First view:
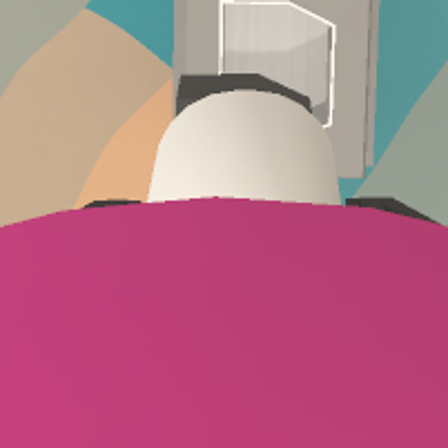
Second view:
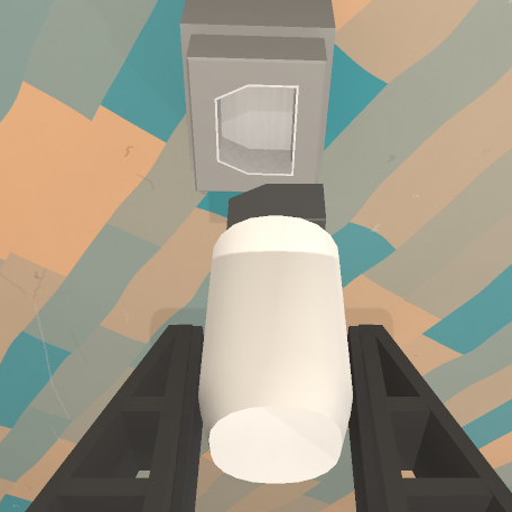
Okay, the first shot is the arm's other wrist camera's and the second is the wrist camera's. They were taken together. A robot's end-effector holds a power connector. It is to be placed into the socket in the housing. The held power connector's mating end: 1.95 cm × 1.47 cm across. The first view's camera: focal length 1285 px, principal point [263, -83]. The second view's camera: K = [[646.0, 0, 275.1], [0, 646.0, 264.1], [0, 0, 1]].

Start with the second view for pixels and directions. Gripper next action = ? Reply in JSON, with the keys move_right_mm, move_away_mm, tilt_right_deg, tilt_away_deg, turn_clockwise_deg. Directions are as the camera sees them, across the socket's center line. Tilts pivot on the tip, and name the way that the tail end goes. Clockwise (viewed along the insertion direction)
{"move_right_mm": -3.9, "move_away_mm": 0.0, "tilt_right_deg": 0, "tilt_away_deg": 0, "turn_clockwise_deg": 2}

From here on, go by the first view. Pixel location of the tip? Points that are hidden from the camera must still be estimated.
[246, 154]

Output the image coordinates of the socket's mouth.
[276, 73]

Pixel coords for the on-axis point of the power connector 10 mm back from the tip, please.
[245, 189]

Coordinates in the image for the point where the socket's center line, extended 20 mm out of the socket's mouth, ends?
[278, 125]

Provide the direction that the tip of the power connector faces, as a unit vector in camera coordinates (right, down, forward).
[0.00, -0.20, 0.98]

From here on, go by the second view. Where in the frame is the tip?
[275, 230]

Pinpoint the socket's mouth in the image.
[256, 132]

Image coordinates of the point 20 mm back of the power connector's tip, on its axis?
[275, 322]

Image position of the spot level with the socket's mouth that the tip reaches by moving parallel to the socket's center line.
[275, 132]

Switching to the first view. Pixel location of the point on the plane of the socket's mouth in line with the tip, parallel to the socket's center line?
[248, 73]

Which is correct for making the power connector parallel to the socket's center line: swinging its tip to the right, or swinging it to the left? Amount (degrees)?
0 degrees
